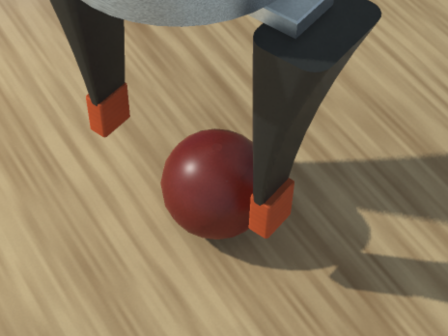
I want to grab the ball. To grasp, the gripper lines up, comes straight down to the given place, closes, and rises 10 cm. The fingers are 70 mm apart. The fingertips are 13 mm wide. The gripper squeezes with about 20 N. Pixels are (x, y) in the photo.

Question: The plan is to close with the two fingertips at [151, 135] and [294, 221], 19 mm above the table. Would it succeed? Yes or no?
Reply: Yes
